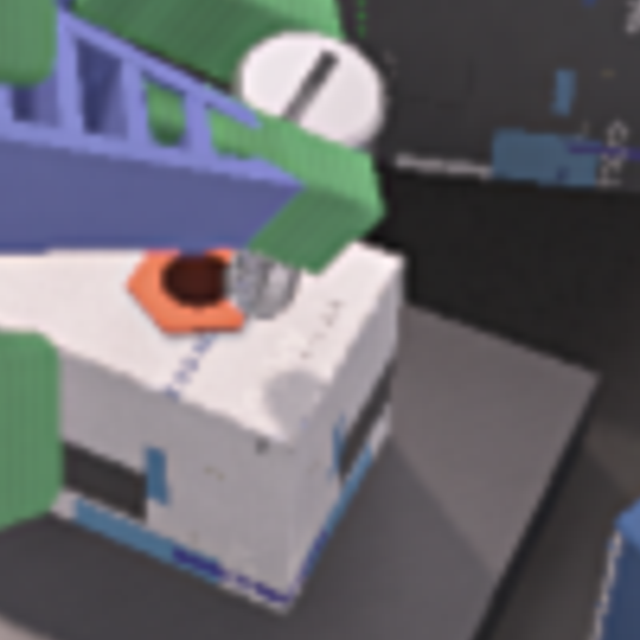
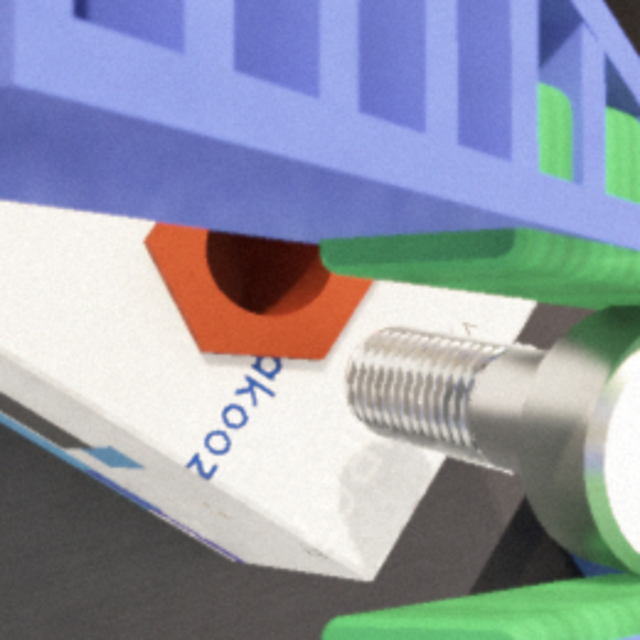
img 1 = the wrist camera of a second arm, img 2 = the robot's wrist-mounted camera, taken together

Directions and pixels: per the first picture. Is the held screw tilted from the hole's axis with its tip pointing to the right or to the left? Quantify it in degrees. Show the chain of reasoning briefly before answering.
Tip at [260, 291]
30 mm back along its center line: [292, 160]
If it were straight, that would be at [263, 137]
The difference has a component of 28.5 px to the right
At about 7.82 px/mm, that's 28.5 / 7.82 = 3.6 mm
Its tail end leans asin(3.6 / 30) = 7° that way, so its tip points to the left
Answer: Left, 7 deg
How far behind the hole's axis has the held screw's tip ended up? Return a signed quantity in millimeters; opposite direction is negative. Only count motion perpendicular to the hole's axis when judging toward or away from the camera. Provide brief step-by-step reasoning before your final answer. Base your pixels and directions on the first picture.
The first picture: tip at [260, 291], hole at [197, 279]
The second picture: tip at [393, 381], hole at [270, 251]
Let g be the gap along the axis, d the offset away from the first picture's camera, and s the offset to the right in the first picture
s ≈ 8.8 mm
In the first picture it looks -1.7 mm out along the axis: 0.66 g + 0.75 d - 0.02 s = -1.7
In the second picture it looks 13.4 mm across the axis (down is positive): -0.91 d + 0.42 s = 13.4
Solving: g = 9.8 mm, d = -10.7 mm
Answer: -10.7
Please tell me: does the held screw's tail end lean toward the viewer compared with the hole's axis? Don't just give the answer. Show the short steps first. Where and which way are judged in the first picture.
Tip at [260, 291]
30 mm back along its center line: [292, 160]
If it were straight, that would be at [263, 137]
The difference has a component of 20.4 px toward the viewer
At about 5.51 px/mm, that's 20.4 / 5.51 = 3.7 mm
Its tail end leans asin(3.7 / 30) = 7° that way, so its tip points away from the viewer
Answer: Yes
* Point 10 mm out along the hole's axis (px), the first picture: [197, 232]
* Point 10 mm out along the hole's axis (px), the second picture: [310, 241]
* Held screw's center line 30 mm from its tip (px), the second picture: [588, 424]
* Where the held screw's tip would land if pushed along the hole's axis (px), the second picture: [352, 385]
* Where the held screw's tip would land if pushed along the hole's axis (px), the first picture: [259, 336]
